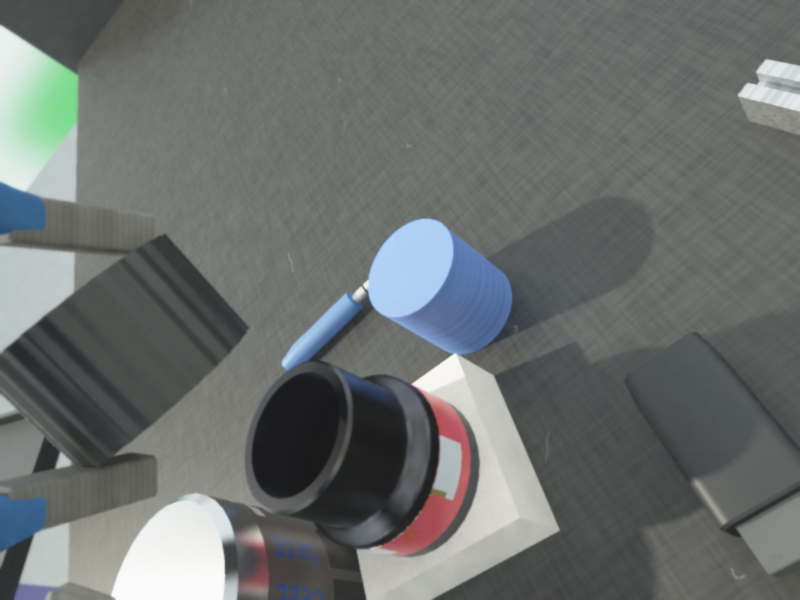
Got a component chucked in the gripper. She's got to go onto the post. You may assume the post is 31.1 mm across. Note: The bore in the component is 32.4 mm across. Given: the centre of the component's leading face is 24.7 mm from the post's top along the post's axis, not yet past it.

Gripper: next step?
Swing the component's back end 27.0° down in the image and 21.5° toward the camera, pivoting on its leading end. Move the component 6 mm toward the camera. Then slide it straight on.
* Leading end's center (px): (169, 394)
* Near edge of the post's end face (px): (341, 448)
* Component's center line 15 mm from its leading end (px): (109, 332)
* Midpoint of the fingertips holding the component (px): (143, 354)
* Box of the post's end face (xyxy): [244, 362, 347, 510]
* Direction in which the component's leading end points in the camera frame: [0.62, 0.76, 0.21]
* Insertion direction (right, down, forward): [0.63, 0.39, 0.67]
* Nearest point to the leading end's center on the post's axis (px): (187, 397)
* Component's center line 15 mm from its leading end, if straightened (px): (89, 368)
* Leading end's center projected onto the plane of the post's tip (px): (274, 429)
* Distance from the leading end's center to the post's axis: 6 mm
